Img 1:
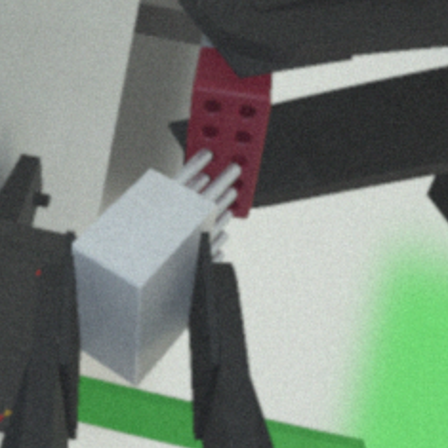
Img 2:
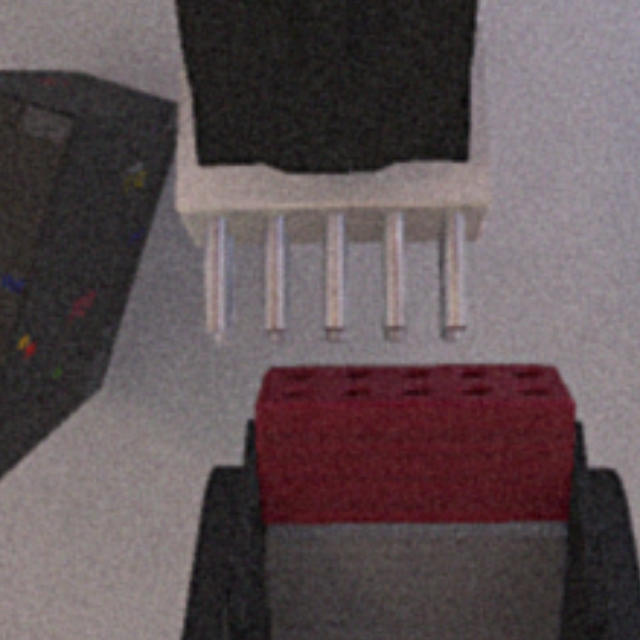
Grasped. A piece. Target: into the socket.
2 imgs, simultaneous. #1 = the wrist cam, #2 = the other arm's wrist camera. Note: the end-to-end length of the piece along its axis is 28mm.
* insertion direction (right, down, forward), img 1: [0.21, -0.80, 0.56]
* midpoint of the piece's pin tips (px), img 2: (336, 335)
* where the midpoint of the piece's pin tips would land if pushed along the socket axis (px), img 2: (337, 381)
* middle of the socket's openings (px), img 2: (413, 381)
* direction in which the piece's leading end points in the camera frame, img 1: [0.62, -0.65, 0.44]
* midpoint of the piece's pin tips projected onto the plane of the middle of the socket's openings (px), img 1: (216, 188)

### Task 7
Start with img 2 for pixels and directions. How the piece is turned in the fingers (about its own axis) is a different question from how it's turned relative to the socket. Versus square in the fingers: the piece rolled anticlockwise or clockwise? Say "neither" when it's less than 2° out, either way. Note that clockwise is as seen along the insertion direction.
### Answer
neither
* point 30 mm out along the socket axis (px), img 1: (199, 316)
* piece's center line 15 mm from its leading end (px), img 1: (159, 265)
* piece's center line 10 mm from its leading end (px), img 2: (335, 225)

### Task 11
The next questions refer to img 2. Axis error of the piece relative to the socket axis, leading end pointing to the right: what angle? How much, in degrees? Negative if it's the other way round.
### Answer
0
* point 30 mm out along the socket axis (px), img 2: (411, 32)
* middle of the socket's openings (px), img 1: (222, 159)
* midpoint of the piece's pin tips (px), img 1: (213, 207)

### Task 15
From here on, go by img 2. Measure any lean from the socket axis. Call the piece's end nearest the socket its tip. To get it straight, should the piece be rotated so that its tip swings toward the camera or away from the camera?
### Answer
Away from the camera

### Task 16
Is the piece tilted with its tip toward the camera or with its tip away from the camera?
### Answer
It's tilted 26° with its tip toward the camera.
